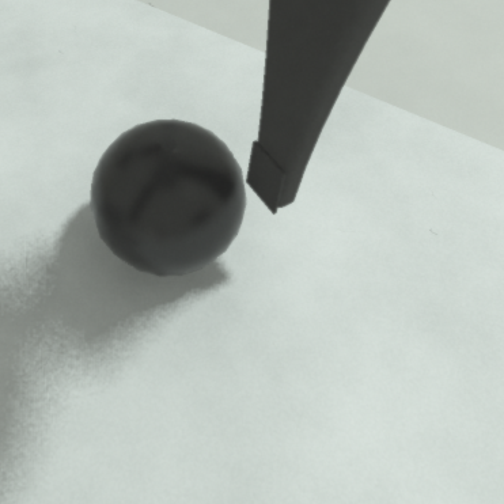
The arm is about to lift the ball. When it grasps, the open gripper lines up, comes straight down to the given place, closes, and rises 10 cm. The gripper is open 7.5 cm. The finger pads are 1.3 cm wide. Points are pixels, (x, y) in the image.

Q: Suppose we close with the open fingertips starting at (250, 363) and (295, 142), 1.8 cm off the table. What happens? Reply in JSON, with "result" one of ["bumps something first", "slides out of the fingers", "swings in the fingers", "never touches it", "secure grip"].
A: {"result": "never touches it"}
